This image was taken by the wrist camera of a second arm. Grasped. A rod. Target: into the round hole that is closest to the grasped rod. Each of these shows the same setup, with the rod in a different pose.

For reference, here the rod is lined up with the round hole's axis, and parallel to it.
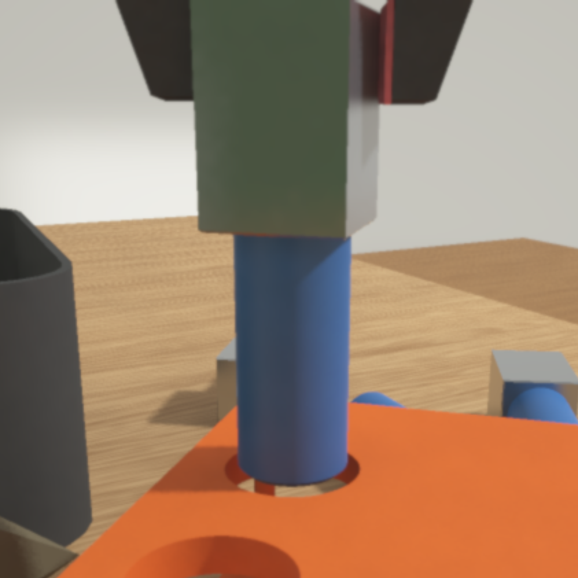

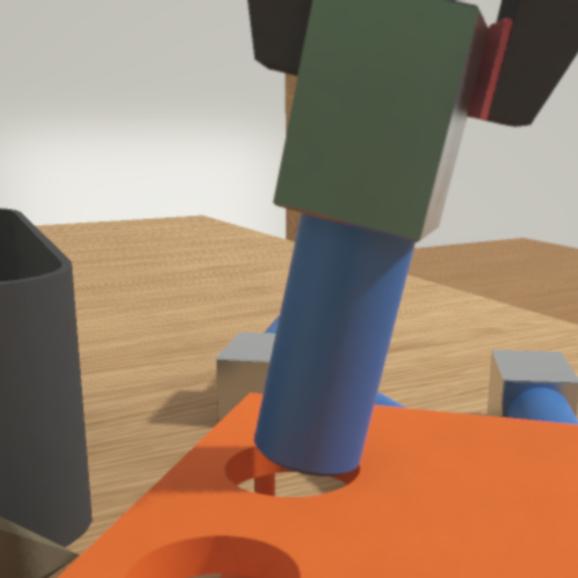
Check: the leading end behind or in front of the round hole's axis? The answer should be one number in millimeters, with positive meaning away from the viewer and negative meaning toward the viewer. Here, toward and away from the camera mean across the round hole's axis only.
0.0
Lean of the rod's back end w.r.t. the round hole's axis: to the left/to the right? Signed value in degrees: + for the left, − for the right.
-12
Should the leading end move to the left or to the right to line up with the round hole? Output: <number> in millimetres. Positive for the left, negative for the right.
2.5
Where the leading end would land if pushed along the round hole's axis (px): (305, 467)

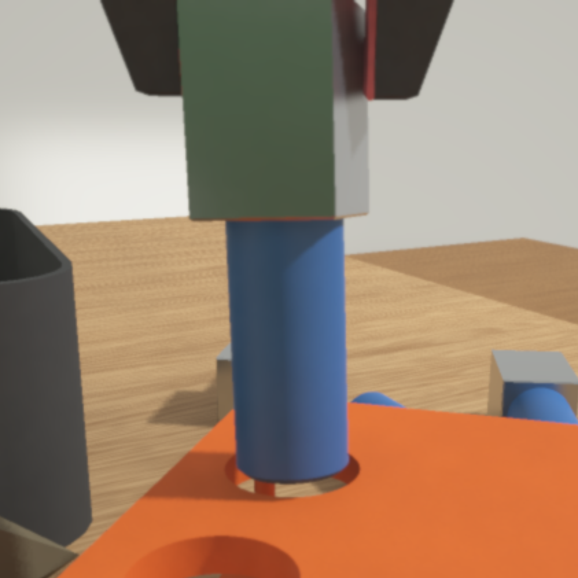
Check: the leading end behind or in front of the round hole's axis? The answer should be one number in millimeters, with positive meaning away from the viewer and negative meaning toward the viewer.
-4.4
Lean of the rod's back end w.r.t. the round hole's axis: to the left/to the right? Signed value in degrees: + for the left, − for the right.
2
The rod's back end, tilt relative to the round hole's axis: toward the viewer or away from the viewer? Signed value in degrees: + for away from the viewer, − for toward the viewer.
6
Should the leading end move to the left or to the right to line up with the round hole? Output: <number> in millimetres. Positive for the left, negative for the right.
0.0
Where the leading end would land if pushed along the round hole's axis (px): (292, 476)

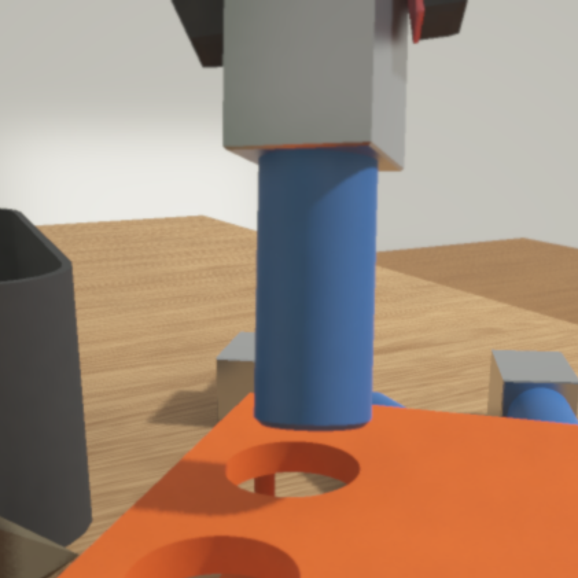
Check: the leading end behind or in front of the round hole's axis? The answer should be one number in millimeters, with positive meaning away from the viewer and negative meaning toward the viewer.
-9.8
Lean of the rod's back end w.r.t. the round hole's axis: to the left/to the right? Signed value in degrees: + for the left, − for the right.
-1
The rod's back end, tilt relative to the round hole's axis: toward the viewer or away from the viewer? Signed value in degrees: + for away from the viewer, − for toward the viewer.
14
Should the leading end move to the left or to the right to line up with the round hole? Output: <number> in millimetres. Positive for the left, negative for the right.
3.6
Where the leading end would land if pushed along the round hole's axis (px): (312, 489)

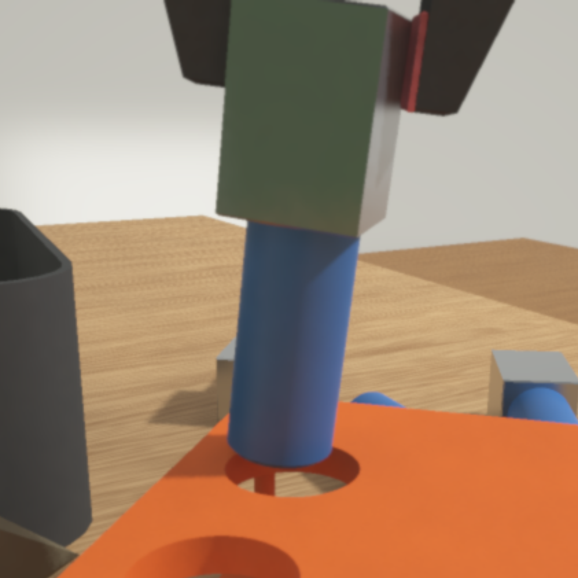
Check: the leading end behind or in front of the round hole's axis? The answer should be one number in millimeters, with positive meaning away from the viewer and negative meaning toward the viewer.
6.6
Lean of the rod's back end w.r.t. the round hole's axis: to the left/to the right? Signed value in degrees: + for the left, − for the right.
-6
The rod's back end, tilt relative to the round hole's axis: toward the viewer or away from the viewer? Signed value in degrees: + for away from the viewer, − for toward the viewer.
-2
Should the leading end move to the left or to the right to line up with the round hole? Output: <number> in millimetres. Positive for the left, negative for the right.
-2.6
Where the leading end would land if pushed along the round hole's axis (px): (279, 453)
